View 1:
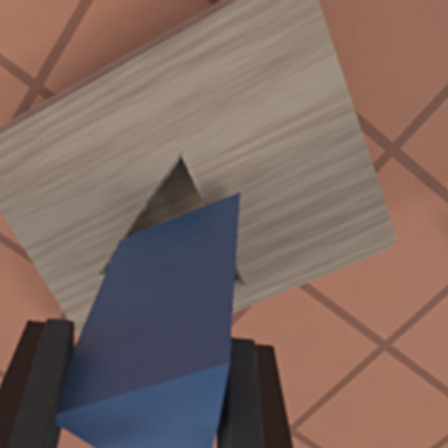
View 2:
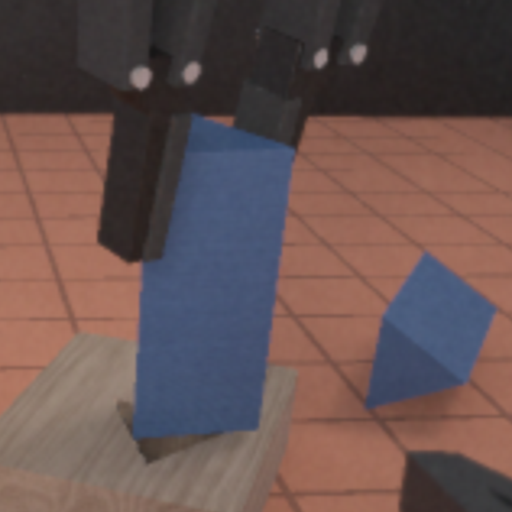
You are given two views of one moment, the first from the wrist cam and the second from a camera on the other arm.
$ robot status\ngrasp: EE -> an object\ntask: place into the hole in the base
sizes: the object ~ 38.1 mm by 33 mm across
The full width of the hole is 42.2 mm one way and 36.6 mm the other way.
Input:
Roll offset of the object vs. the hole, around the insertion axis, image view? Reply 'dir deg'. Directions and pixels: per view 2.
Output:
cw 32
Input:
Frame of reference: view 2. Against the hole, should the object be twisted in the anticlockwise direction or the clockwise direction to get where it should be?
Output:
anticlockwise
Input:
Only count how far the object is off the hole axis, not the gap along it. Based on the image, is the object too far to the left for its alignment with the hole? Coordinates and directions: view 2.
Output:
No
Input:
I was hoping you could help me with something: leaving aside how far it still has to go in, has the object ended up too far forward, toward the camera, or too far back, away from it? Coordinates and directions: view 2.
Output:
back
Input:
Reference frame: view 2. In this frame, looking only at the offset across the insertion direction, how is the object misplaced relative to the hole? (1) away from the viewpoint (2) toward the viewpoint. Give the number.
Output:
1
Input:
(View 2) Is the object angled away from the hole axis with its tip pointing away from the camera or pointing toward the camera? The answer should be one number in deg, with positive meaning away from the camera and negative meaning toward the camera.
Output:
+5
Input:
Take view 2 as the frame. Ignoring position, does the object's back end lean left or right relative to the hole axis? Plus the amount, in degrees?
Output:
left, 1 degree
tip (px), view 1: (192, 249)
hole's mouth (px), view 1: (174, 239)
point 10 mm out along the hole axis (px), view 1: (173, 252)
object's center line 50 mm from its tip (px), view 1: (175, 338)
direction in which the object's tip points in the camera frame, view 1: [0.16, -0.56, 0.81]
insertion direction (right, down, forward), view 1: [0.09, -0.53, 0.84]
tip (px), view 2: (187, 414)
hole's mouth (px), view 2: (169, 425)
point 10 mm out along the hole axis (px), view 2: (172, 395)
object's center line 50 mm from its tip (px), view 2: (200, 262)
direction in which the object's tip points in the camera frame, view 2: [0.00, 0.84, 0.55]
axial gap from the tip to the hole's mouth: 3 mm
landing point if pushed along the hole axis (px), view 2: (186, 422)
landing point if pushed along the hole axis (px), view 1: (192, 245)
